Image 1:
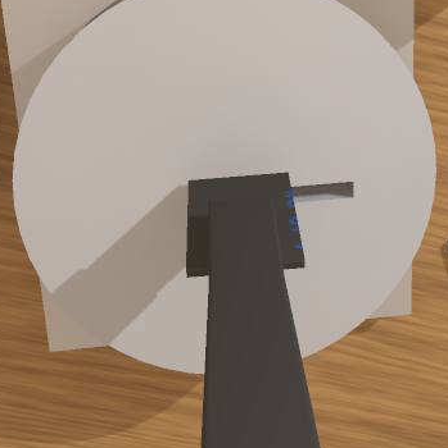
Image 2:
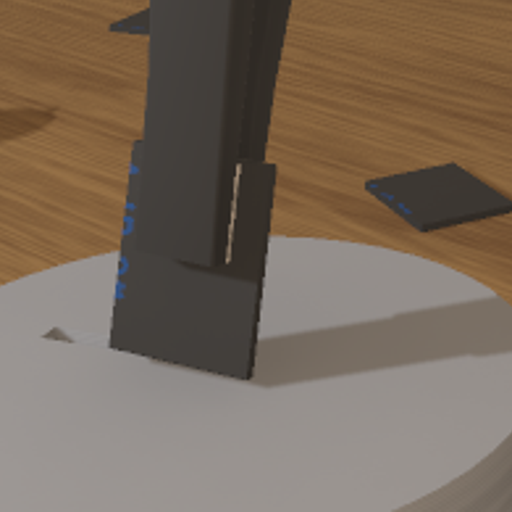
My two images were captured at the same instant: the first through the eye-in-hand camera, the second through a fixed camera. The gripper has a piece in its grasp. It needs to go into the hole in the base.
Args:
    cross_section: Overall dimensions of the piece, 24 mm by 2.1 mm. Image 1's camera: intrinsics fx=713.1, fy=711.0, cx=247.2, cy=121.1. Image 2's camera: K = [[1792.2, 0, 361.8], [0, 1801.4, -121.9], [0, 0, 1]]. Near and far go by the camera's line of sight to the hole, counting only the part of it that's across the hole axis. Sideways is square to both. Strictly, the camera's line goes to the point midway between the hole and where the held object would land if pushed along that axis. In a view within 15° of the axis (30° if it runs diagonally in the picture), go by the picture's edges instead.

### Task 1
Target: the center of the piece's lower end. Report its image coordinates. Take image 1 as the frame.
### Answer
[238, 179]

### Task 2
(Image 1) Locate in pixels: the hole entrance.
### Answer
[301, 194]

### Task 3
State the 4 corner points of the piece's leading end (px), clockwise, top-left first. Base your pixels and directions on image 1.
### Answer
[188, 179], [288, 171], [288, 178], [189, 186]

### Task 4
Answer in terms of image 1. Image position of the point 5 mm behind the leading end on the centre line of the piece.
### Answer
[239, 191]

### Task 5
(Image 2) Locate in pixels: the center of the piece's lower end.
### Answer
[179, 363]

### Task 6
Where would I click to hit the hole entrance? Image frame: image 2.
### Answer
[116, 343]

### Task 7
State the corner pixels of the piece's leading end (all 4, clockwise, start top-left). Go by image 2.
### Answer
[108, 348], [115, 345], [252, 378], [246, 381]

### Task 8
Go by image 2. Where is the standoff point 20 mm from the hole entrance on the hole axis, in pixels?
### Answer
[105, 224]

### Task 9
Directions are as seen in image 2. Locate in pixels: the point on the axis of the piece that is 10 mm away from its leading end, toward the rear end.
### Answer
[187, 297]

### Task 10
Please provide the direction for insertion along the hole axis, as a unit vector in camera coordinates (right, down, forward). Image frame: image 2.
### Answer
[0.06, 0.98, 0.19]

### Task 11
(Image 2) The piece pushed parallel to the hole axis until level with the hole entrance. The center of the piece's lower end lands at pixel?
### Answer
[180, 375]

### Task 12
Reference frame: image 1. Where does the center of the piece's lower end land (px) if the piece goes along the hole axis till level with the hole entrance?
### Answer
[237, 176]

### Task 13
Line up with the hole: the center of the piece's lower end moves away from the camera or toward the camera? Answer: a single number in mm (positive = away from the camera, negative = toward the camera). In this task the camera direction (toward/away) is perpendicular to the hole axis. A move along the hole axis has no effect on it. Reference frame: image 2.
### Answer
14

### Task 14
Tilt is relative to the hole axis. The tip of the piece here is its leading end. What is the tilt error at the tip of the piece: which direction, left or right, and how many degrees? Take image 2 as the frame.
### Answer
Left, 11°

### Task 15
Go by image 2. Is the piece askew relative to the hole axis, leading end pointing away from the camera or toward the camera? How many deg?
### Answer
Toward, 11°

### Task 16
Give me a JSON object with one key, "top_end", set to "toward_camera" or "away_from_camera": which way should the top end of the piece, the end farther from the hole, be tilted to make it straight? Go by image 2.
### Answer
{"top_end": "toward_camera"}

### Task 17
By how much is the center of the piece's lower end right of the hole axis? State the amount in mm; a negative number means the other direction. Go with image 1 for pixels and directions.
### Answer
-13

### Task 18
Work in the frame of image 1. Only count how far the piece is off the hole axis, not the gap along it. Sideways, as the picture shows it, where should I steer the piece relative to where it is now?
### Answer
Further right

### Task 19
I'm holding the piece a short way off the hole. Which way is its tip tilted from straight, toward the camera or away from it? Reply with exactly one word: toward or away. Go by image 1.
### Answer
toward

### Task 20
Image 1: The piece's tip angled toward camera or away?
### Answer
toward
